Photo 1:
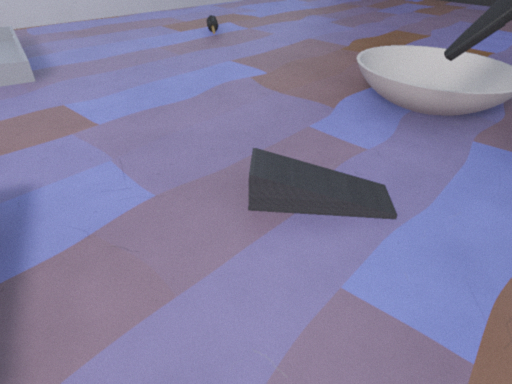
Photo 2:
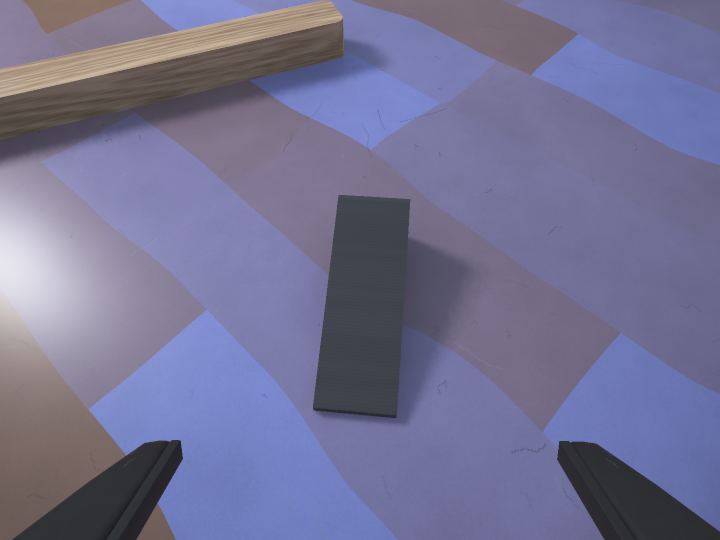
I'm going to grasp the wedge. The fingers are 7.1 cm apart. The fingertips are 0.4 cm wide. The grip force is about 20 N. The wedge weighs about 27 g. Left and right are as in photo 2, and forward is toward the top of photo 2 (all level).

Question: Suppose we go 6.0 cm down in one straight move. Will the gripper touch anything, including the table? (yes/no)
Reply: no
